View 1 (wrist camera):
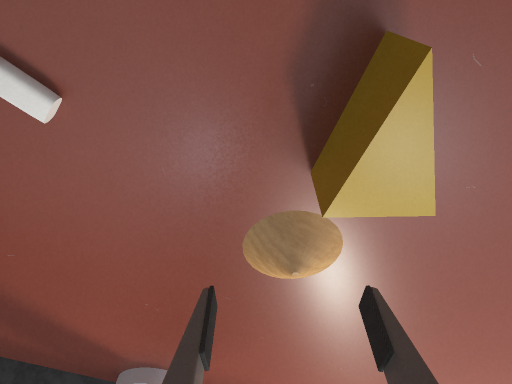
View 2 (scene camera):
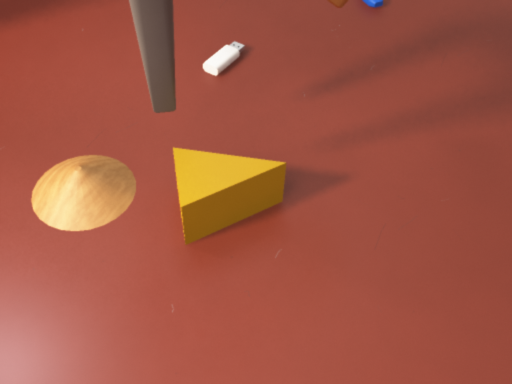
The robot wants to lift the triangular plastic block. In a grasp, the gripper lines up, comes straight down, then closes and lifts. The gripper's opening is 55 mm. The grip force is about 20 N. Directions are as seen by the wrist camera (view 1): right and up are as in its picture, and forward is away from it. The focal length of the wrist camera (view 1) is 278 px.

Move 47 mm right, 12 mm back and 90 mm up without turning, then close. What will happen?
It's held firmly, and lifts cleanly.
